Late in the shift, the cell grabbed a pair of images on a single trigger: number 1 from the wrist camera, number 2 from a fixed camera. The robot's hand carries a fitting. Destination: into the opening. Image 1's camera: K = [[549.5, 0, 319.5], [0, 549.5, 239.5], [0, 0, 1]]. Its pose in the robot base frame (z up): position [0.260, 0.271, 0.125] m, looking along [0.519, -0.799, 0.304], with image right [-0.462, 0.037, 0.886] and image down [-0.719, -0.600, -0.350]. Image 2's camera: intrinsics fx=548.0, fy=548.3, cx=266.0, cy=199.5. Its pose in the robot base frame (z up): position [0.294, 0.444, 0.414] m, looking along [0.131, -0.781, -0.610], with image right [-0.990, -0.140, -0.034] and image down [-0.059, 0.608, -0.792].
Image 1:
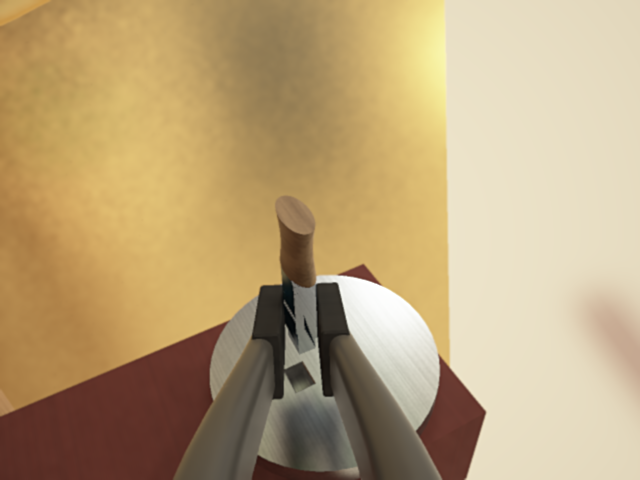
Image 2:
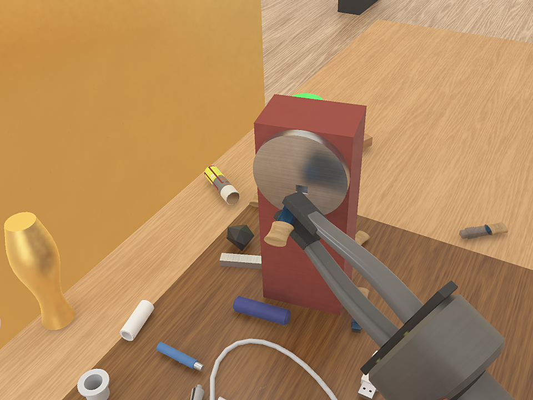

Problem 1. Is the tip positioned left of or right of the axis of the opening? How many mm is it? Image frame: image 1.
right, 2.2 mm

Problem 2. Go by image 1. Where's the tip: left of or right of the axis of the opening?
right

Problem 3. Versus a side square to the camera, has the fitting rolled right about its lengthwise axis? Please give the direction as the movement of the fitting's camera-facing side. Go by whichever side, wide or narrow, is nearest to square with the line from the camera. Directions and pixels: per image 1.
yes

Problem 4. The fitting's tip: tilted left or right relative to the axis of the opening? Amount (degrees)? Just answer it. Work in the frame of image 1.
left, 2°

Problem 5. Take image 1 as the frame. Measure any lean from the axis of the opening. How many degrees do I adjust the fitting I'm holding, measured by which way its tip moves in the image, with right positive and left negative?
2°

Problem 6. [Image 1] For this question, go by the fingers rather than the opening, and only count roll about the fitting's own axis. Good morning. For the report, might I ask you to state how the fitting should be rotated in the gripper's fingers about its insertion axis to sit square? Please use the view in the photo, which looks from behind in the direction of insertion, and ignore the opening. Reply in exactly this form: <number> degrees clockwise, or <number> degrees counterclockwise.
23 degrees clockwise

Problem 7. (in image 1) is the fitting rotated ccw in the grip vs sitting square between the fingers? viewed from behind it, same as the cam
yes
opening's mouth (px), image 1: [299, 376]
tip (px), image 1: [301, 342]
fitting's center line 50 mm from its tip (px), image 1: [294, 214]
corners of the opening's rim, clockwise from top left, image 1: [284, 370], [302, 362], [314, 383], [296, 392]
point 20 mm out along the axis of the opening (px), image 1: [294, 339]
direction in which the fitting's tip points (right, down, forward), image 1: [0.01, 0.74, 0.67]
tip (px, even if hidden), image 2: [295, 201]
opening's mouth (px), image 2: [301, 189]
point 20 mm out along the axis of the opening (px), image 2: [294, 204]
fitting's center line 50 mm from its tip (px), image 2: [275, 241]
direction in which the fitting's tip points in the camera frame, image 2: [0.33, -0.55, 0.77]
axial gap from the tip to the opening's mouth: 18.3 mm
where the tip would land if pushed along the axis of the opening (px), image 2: [302, 187]
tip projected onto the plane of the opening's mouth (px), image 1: [306, 375]

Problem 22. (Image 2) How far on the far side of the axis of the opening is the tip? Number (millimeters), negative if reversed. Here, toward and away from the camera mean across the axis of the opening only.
-2.2

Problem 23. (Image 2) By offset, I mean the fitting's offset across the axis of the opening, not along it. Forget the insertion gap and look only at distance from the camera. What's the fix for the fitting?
Move it away from the camera.
